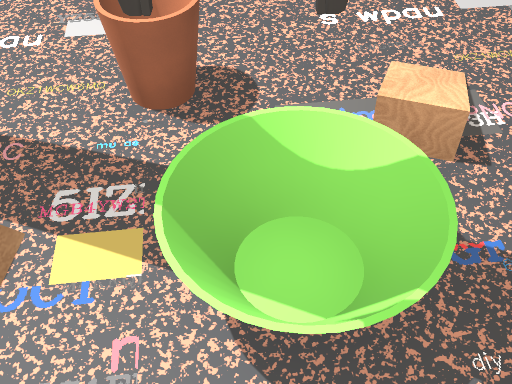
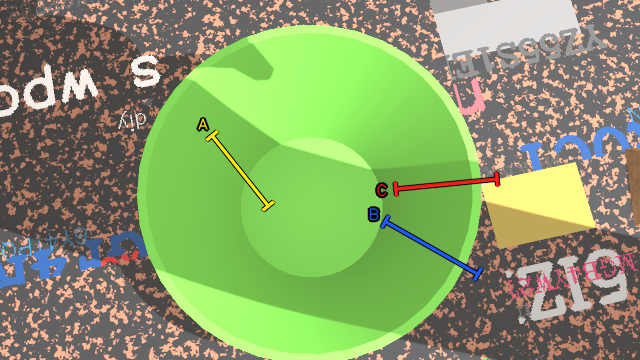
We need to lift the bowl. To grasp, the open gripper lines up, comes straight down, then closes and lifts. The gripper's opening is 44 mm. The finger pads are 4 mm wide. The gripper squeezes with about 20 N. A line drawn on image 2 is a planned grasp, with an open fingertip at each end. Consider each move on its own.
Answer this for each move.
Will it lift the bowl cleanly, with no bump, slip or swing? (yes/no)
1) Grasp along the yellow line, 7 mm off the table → no
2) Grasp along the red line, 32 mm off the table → no
